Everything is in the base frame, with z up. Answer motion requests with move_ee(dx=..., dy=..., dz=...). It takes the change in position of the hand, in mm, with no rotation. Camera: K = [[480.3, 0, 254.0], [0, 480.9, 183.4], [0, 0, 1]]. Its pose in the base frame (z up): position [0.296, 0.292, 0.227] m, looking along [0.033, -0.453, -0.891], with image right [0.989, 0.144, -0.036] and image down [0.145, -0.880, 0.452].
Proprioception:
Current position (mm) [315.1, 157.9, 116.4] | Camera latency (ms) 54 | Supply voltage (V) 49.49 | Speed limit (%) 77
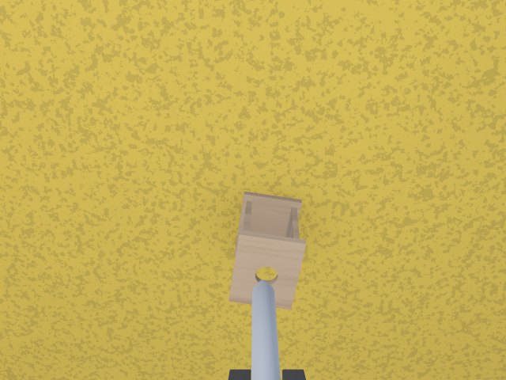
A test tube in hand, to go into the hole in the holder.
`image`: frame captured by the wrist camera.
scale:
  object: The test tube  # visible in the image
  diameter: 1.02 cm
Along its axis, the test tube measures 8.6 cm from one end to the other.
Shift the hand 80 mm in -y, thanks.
move_ee(dx=0.0, dy=-80.0, dz=0.0)
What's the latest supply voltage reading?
49.49 V
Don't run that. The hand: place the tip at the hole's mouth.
move_ee(dx=1.4, dy=2.3, dz=-2.0)
